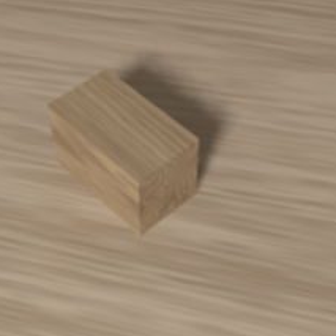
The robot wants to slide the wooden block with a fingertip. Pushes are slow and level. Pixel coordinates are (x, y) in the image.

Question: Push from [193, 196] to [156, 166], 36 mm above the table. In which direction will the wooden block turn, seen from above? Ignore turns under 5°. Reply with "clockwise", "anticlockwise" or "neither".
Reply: neither
